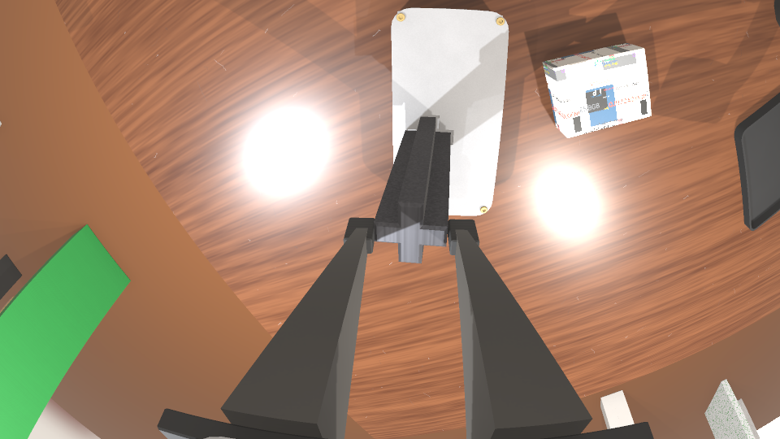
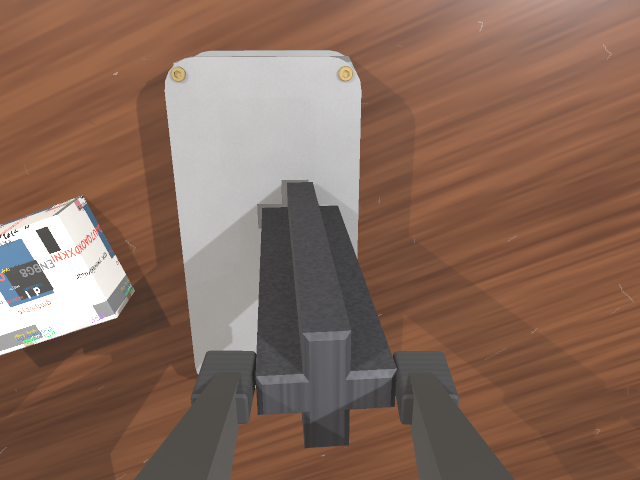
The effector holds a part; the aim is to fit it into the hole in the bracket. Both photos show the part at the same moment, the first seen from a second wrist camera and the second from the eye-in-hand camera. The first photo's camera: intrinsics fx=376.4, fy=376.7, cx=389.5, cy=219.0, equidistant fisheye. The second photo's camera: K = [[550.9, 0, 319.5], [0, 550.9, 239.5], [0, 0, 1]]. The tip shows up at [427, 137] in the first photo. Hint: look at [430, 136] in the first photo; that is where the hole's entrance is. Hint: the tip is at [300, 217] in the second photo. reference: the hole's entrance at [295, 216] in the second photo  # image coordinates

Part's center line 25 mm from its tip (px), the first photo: [425, 153]
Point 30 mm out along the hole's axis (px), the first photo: [432, 155]
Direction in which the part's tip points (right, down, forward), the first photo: [0.15, -0.54, 0.83]
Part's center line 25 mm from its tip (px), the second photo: [304, 242]
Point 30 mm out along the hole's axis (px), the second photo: [291, 248]
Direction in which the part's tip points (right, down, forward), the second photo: [-0.08, -0.37, 0.92]
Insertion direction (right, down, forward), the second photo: [0.01, -0.39, 0.92]
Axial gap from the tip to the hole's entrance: 1 mm
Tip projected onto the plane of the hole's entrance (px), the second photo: [300, 216]
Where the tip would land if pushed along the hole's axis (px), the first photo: [427, 136]
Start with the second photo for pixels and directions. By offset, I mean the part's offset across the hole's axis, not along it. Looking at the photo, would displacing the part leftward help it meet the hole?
Yes
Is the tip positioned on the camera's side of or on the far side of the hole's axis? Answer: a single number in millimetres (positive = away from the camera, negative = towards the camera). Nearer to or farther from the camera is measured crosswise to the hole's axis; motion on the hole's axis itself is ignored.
0
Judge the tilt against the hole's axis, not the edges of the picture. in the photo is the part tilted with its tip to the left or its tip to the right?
left
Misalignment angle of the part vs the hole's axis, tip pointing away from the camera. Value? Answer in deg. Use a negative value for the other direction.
2
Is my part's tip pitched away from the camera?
Yes.
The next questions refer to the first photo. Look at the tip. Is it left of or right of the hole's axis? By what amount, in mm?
2 mm left
